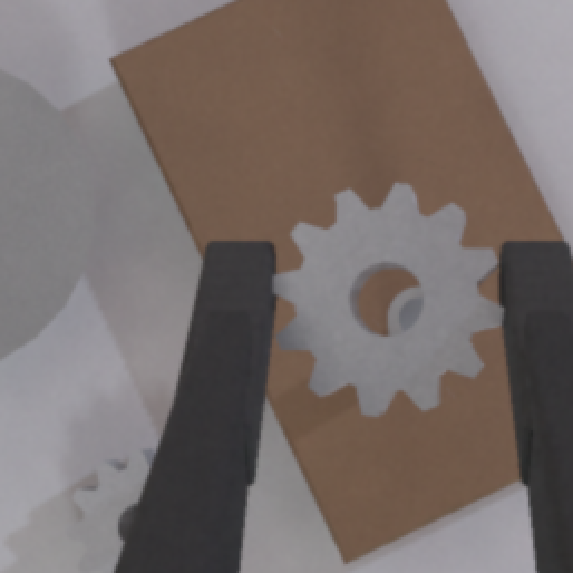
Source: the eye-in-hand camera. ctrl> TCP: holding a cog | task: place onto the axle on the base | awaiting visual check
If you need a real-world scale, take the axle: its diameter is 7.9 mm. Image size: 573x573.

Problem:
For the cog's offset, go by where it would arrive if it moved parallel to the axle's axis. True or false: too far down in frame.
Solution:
False
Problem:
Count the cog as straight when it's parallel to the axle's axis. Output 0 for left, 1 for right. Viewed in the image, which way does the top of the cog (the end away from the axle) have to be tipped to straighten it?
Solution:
1
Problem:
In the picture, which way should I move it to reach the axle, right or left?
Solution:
right
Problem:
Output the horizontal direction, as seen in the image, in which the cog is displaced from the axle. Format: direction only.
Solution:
left
